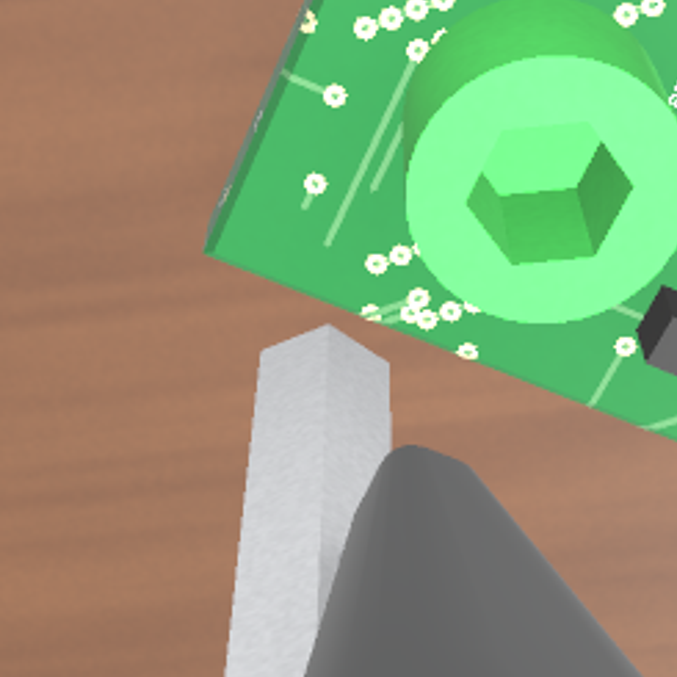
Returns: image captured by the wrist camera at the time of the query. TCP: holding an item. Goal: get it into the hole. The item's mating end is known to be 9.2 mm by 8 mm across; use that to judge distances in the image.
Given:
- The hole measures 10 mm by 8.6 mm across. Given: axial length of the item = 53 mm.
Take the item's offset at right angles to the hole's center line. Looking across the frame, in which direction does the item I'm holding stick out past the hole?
To the left.
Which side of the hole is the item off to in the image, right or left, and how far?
Left, 14.6 mm
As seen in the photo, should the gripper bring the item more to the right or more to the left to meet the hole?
It should bring it more to the right.
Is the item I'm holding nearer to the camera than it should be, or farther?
It's farther than it should be.
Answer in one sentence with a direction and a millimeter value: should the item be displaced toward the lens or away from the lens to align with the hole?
It should be displaced 11.5 mm toward the lens.
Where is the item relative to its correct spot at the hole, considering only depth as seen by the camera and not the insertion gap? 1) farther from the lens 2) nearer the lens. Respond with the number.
1
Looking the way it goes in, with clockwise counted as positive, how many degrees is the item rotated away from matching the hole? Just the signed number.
-18
